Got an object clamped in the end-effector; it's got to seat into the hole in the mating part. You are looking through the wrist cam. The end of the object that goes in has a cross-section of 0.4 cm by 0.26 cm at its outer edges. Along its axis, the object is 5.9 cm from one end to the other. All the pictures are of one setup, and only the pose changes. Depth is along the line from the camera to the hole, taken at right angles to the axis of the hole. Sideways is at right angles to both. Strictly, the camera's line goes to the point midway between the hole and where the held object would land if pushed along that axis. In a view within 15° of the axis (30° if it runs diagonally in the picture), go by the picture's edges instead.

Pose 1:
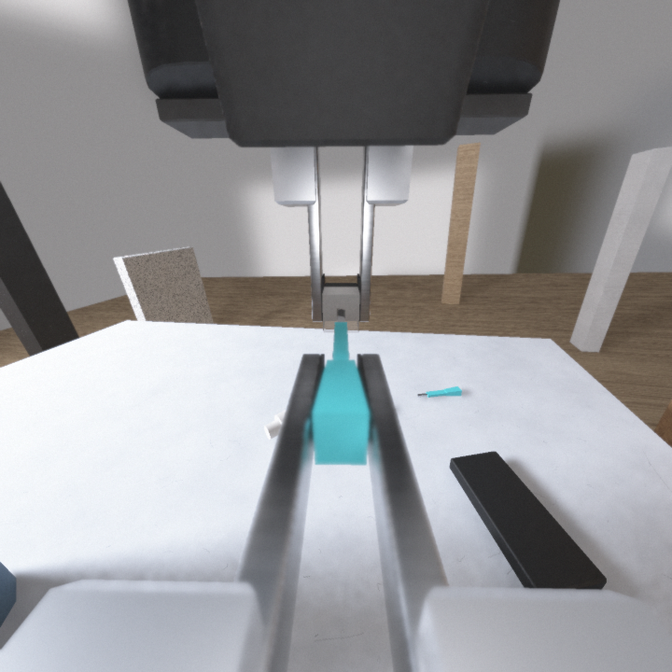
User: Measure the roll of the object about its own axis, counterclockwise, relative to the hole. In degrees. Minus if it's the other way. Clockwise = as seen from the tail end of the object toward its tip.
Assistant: 0

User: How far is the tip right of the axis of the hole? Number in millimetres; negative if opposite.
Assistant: 0.0

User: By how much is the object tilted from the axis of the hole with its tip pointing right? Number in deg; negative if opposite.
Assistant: 0

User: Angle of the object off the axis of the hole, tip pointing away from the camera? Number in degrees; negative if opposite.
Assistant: 0

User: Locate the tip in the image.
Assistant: (340, 320)

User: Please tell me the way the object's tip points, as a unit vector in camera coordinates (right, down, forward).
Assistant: [0.02, -0.38, 0.92]

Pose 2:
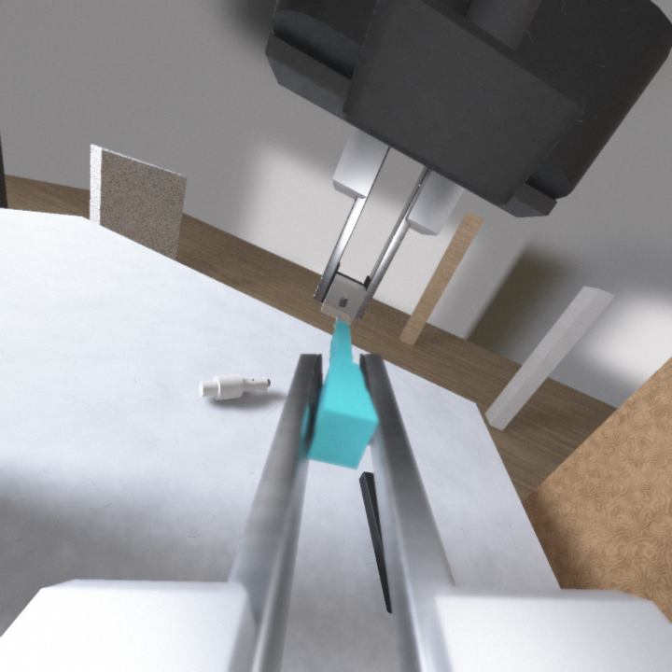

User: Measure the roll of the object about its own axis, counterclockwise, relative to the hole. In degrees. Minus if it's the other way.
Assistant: 8

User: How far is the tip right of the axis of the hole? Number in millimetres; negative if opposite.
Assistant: -1.7

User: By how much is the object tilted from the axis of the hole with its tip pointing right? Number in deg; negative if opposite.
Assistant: 0

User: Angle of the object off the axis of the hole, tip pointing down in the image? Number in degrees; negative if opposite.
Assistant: -1

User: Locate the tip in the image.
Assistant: (339, 320)

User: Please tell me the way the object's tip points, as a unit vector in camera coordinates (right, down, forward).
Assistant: [0.01, -0.39, 0.92]

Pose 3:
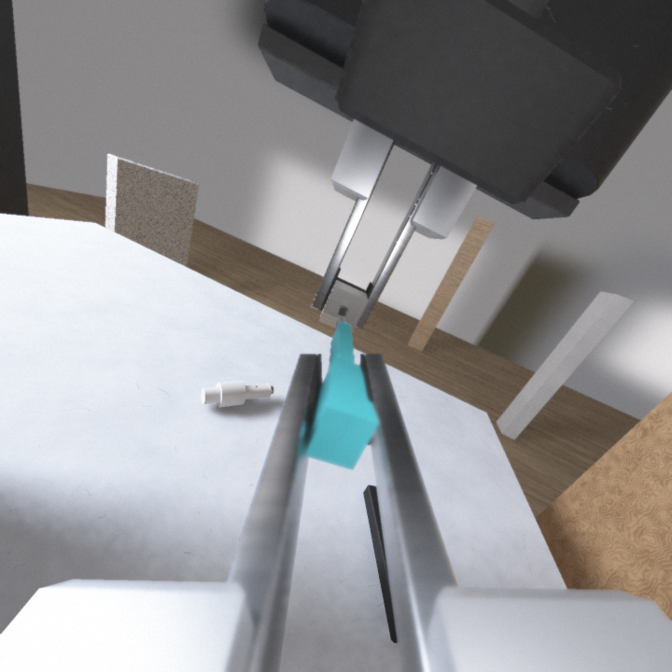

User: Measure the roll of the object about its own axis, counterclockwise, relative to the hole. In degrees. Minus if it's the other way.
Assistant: 3

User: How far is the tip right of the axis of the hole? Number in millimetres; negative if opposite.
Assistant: -0.6

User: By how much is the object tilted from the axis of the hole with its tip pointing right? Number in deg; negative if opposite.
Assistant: -2

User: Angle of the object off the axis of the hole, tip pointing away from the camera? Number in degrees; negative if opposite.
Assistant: -2

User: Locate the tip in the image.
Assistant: (340, 320)

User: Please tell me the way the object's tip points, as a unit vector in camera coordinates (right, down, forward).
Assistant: [0.02, -0.38, 0.92]

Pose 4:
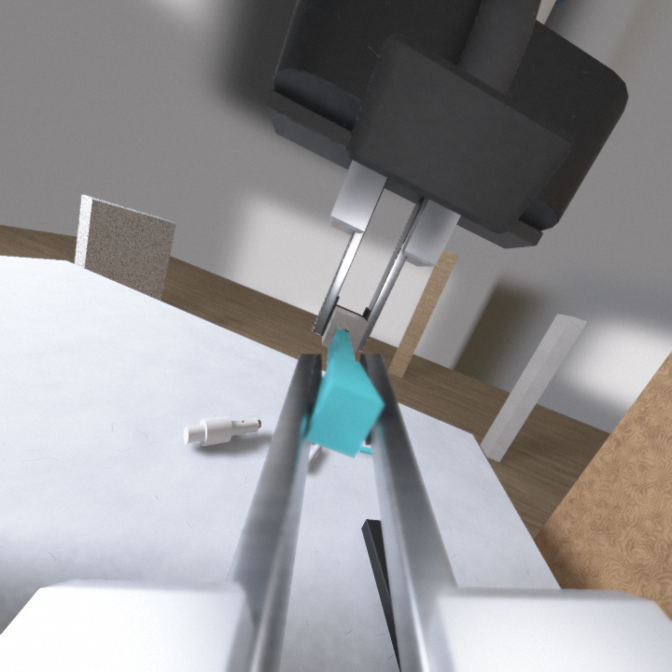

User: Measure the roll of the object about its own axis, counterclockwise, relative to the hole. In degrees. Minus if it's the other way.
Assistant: -1

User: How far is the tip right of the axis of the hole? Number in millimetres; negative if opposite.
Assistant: -3.7

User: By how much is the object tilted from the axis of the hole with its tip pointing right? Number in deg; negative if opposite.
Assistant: 2

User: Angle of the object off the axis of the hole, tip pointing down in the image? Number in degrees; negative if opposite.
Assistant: -1

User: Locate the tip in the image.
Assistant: (337, 331)

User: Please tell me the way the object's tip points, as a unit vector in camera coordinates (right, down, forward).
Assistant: [-0.01, -0.26, 0.97]

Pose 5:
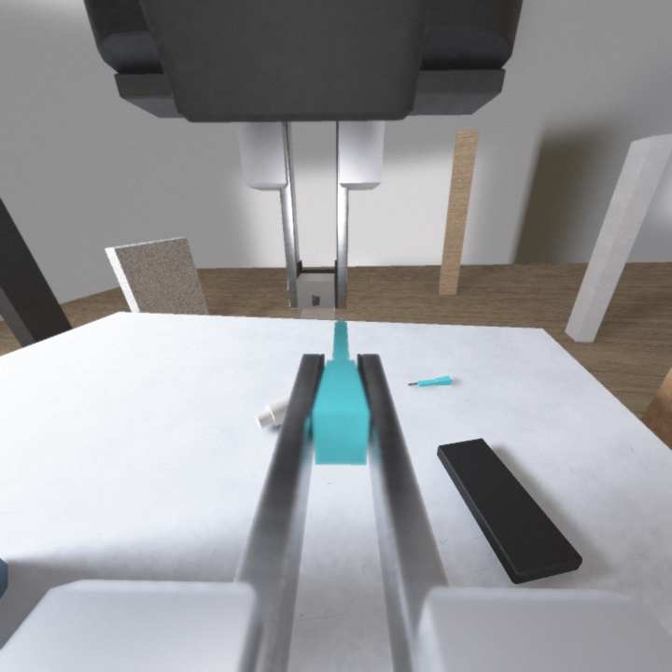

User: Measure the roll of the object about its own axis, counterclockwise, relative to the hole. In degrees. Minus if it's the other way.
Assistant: 0

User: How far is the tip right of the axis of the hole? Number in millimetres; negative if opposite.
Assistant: 10.3

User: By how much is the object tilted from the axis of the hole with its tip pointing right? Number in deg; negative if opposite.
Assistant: 1

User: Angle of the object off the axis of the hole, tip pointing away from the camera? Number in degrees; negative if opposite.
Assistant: 2

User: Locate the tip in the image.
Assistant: (340, 320)

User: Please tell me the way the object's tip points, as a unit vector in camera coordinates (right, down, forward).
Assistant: [0.02, -0.38, 0.92]

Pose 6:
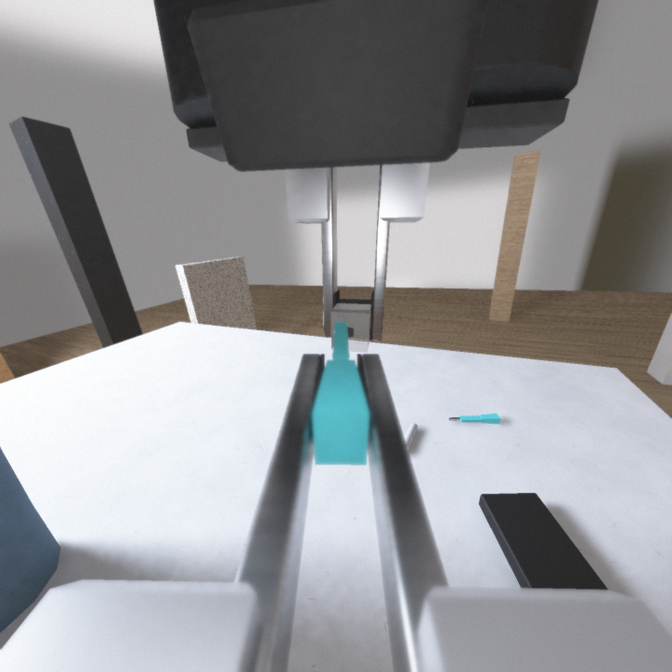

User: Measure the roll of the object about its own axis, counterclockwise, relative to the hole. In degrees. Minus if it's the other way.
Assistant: 0

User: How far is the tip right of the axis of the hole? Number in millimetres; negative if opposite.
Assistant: -4.8

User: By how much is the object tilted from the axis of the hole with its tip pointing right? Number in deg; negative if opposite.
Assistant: -9

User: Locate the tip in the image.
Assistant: (340, 320)

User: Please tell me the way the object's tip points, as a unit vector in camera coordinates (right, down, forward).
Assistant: [0.02, -0.38, 0.92]

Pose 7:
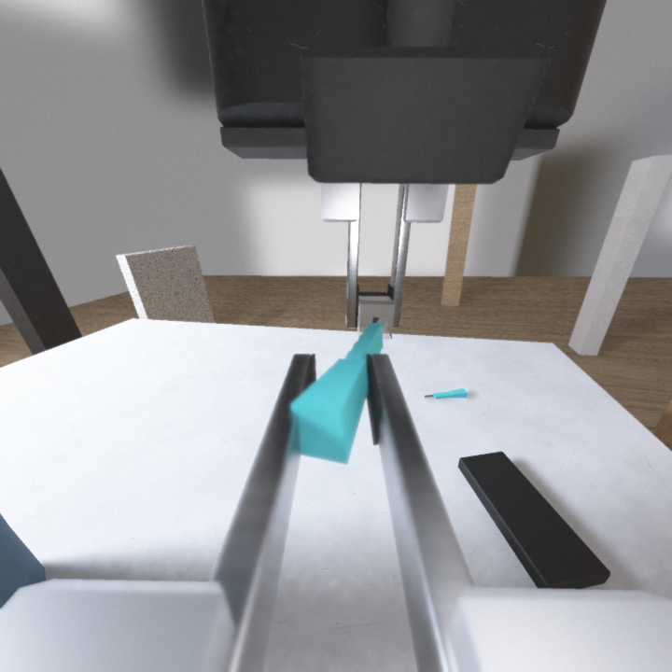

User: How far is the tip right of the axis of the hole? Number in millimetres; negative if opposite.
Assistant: 2.7

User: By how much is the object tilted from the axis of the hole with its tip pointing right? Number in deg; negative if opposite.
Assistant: 17

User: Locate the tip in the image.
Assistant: (383, 321)

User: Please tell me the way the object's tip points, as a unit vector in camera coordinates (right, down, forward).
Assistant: [0.34, -0.37, 0.87]
